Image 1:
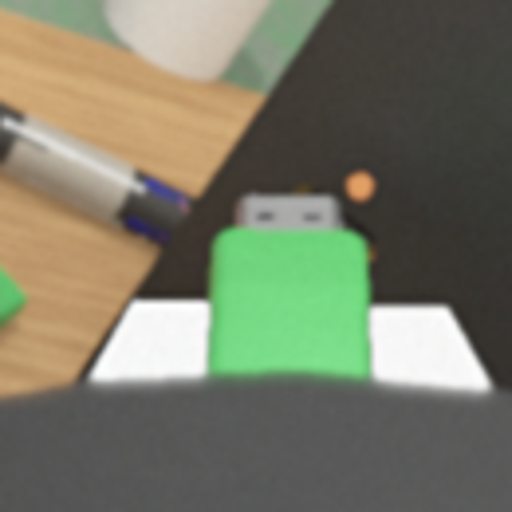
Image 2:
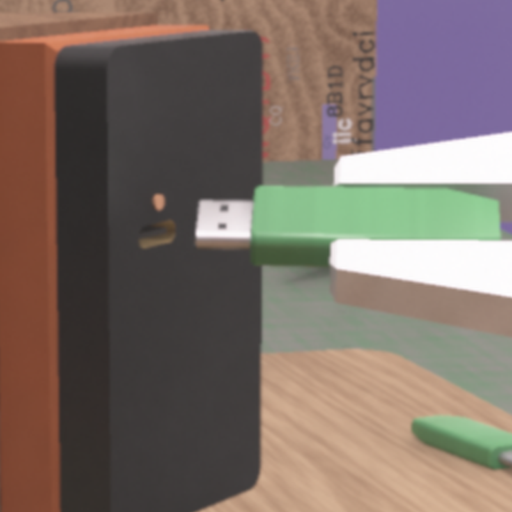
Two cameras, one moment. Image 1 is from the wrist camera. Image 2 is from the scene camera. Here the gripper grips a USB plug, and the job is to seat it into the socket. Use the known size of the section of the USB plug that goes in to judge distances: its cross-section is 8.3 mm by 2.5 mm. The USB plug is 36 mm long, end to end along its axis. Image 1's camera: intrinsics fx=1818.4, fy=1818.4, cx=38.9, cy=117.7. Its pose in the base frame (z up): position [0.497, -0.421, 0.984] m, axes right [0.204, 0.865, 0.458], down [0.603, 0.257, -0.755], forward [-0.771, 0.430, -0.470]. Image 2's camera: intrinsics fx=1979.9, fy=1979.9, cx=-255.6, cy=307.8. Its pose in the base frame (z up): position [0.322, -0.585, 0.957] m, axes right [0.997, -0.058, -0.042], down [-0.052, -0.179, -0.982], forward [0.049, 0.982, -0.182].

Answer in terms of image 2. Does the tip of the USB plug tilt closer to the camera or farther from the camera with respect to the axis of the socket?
Closer
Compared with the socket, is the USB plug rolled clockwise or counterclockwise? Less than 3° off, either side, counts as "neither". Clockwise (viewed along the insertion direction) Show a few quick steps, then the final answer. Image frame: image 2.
Across its tip, its midline runs from (196, 216) to (197, 231)
Matched to the socket, that would run from (196, 214) to (196, 234)
So it's rolled about 30° counterclockwise
Answer: Counterclockwise
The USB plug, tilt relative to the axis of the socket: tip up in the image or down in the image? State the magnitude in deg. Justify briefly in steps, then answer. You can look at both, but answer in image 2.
Tip at (196, 224)
30 mm back along its center line: (445, 229)
If it were straight, that would be at (418, 242)
The difference has a component of 15.9 px up in the image
At about 8.35 px/mm, that's 15.9 / 8.35 = 1.9 mm
Its back end leans asin(1.9 / 30) = 4° that way, so its tip points down in the image
Answer: 4° down
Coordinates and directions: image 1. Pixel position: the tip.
(288, 208)
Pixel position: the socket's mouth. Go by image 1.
(333, 223)
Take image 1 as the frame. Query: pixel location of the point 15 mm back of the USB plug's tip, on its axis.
(288, 317)
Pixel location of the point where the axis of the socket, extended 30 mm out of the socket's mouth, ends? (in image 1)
(172, 331)
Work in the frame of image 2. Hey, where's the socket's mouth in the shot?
(157, 234)
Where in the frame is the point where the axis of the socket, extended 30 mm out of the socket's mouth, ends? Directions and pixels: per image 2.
(368, 252)
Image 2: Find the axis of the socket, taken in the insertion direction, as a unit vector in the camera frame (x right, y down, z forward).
[-0.70, -0.10, 0.70]
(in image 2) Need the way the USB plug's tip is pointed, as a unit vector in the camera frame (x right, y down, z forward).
[-0.96, -0.03, 0.29]
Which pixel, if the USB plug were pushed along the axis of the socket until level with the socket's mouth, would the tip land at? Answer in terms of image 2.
(146, 220)
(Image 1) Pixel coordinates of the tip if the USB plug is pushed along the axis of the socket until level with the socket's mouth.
(324, 185)
